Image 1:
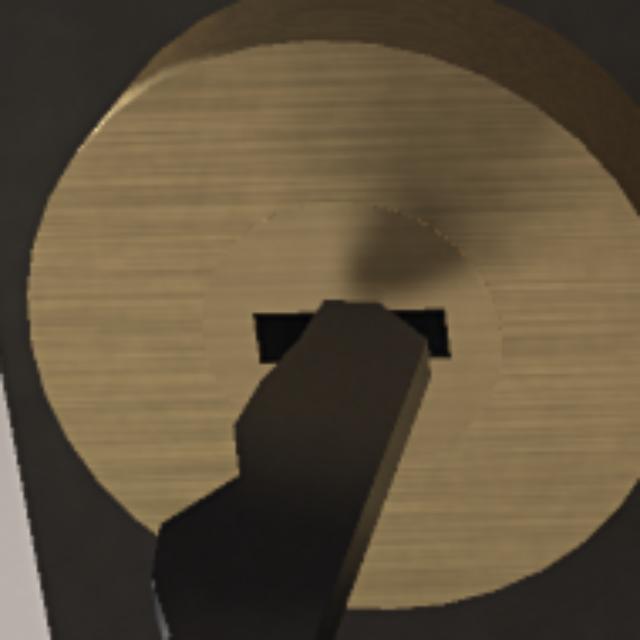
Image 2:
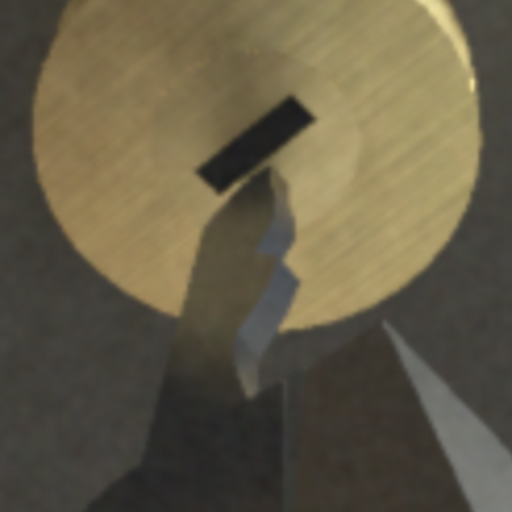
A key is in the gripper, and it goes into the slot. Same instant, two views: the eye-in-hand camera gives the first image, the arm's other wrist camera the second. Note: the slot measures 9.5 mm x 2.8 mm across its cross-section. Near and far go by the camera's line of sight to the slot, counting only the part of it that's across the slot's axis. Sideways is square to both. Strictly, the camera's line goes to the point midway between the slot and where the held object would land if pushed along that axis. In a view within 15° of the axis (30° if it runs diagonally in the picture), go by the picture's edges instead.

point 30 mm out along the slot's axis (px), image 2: (230, 399)
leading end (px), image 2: (265, 184)
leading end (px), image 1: (352, 319)
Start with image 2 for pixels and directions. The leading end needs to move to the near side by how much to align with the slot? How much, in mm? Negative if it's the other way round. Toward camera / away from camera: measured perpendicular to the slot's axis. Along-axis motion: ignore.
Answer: 2
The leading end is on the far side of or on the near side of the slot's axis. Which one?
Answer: far side
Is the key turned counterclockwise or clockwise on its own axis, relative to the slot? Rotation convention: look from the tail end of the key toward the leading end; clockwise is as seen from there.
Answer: clockwise
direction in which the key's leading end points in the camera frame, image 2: [0.12, -0.37, 0.92]
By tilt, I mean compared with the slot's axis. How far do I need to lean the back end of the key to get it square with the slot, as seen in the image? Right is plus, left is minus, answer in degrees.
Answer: 3°
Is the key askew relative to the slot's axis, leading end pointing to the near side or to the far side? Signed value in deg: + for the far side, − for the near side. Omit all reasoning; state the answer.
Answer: 2
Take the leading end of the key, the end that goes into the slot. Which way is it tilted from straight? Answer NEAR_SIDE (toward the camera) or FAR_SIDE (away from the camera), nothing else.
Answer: FAR_SIDE
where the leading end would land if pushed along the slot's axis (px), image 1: (363, 297)
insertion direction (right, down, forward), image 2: [0.07, -0.41, 0.91]
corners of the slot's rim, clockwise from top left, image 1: (252, 313), (445, 307), (451, 358), (260, 363)
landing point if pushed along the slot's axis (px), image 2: (266, 171)
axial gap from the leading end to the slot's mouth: 2 mm
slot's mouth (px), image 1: (352, 335)
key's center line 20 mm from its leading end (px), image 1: (225, 614)
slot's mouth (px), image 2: (255, 145)
